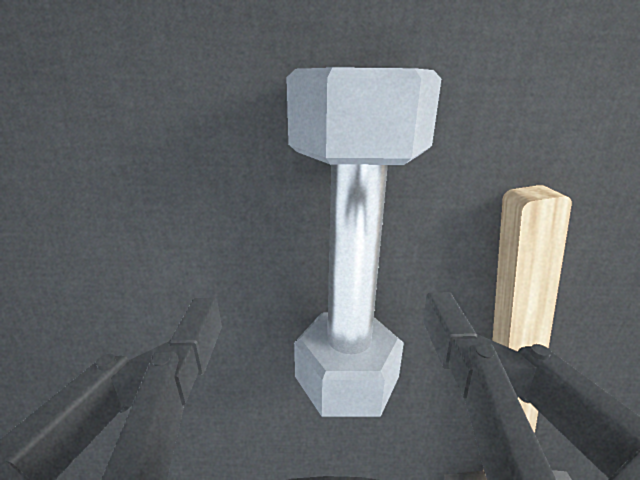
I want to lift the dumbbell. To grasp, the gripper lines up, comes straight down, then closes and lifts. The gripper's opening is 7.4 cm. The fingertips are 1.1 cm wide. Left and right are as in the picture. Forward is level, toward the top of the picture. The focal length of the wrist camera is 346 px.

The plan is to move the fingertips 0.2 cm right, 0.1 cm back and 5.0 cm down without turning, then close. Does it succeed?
Yes

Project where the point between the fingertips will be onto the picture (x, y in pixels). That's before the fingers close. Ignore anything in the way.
(324, 250)

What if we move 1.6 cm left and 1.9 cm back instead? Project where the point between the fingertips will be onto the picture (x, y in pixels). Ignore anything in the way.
(281, 350)

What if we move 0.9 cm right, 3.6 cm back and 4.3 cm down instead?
(338, 315)
